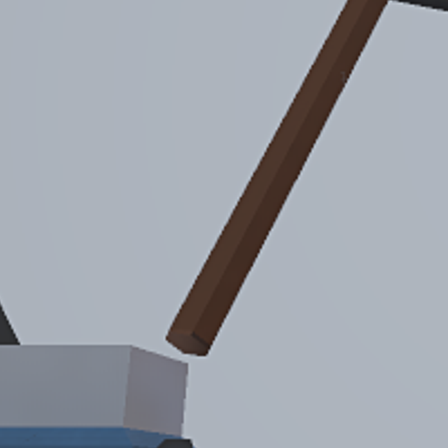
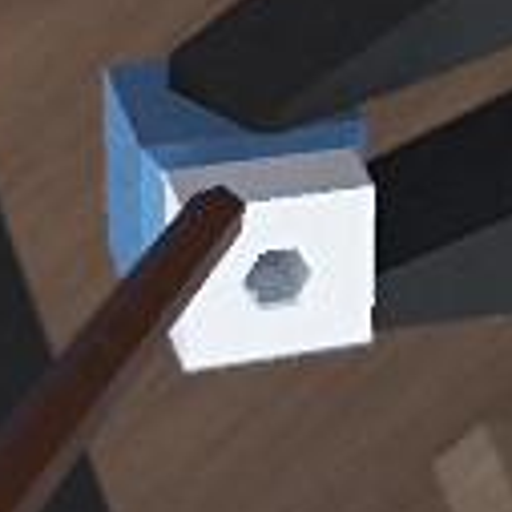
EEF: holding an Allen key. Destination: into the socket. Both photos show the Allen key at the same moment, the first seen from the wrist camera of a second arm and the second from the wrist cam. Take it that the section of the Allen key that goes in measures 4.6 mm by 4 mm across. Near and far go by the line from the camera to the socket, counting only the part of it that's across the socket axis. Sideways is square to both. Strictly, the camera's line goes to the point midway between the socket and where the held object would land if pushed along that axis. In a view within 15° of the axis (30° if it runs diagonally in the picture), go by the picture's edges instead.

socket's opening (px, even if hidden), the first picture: (81, 354)
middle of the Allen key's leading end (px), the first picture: (186, 344)
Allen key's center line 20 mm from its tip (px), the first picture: (274, 177)
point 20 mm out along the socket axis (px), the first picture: (106, 131)
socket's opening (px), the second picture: (279, 278)
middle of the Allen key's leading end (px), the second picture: (218, 212)
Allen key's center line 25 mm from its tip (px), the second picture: (130, 324)
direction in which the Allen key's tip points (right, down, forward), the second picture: [0.04, -0.20, 0.98]
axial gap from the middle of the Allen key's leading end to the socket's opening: 1 mm
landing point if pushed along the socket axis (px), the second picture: (214, 202)
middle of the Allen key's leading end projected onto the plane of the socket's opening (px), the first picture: (185, 360)
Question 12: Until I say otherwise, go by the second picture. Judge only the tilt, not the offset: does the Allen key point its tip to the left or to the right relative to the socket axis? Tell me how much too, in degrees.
19° right
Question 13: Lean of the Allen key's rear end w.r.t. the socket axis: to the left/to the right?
left
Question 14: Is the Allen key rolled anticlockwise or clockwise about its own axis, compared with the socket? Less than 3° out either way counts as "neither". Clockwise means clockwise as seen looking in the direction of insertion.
anticlockwise
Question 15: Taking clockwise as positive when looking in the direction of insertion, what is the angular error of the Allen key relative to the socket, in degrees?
-22°
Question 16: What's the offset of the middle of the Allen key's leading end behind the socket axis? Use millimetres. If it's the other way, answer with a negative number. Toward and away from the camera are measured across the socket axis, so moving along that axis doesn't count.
-9
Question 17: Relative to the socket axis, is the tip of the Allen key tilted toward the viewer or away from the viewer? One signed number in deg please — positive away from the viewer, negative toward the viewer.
+23
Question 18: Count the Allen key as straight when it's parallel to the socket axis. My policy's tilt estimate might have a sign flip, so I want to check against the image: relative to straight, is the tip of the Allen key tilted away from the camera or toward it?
The tip is tilted away from the camera.
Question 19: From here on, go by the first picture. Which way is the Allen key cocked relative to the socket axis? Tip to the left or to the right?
left
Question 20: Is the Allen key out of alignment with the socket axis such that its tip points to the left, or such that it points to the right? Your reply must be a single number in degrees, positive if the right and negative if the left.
-21
